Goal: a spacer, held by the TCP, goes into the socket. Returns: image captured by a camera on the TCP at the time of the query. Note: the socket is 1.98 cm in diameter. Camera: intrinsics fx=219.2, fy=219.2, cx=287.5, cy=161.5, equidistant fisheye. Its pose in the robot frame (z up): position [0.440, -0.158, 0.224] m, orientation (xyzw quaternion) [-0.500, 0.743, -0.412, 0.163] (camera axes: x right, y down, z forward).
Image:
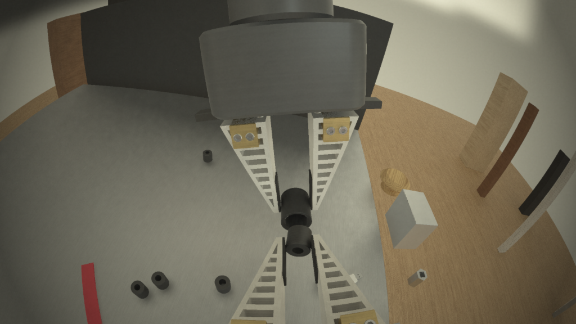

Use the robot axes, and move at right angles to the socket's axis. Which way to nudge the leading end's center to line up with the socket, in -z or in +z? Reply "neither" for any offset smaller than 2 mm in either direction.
-z

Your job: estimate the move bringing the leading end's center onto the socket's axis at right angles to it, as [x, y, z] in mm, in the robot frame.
[0.2, 1.1, -4.5]

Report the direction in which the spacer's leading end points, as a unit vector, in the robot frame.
[0.82, -0.57, -0.05]

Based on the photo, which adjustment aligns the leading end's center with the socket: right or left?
Left

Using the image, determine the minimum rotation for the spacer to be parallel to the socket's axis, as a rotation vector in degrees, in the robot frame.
[1, 1, 8]

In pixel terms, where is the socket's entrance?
[296, 222]

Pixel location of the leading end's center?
[299, 232]

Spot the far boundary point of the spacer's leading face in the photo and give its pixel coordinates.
[300, 239]

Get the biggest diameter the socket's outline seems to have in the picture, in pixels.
23

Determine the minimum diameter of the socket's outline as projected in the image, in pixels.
15

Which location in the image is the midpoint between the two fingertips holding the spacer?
[298, 242]

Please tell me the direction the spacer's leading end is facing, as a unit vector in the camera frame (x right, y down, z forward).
[0.12, -0.55, 0.82]

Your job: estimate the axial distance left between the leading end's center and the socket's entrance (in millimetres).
13.7

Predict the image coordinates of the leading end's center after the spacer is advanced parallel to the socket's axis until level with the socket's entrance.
[298, 219]

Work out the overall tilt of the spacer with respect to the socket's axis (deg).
9
